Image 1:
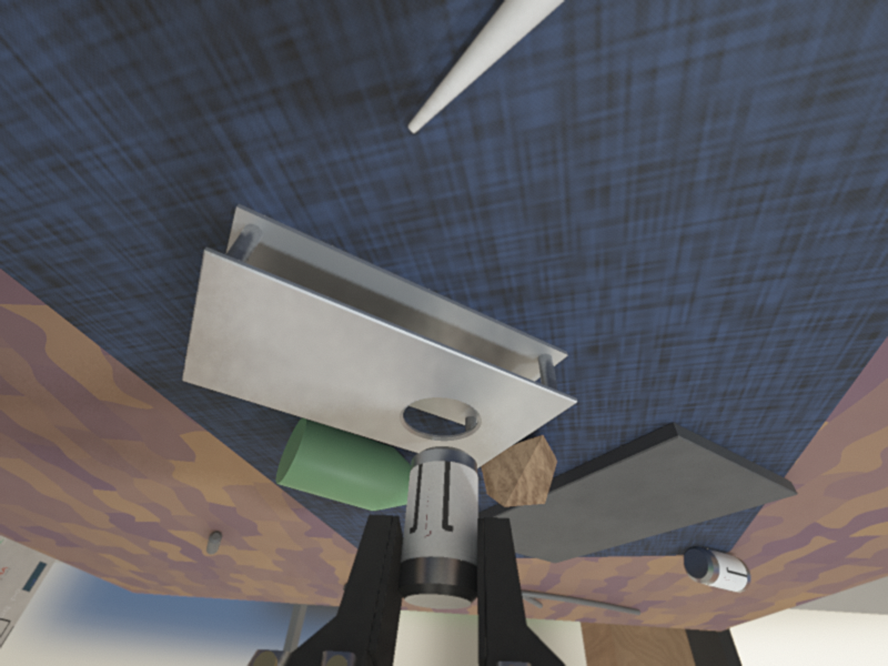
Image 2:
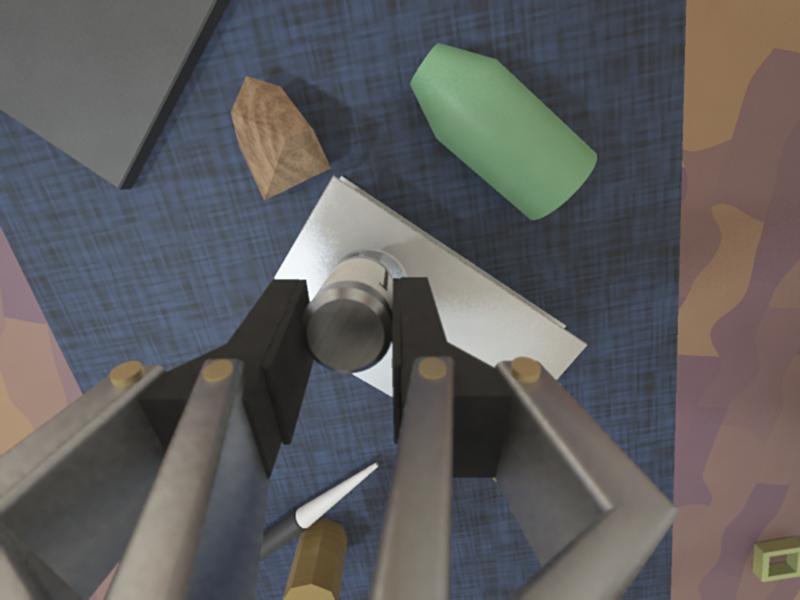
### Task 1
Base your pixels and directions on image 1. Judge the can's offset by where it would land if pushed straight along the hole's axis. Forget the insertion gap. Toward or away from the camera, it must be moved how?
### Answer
Toward the camera
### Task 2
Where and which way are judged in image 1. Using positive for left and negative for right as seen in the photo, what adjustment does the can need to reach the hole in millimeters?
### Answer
+2.1 mm
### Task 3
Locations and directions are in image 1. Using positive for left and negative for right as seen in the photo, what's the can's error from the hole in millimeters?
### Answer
-2.1 mm
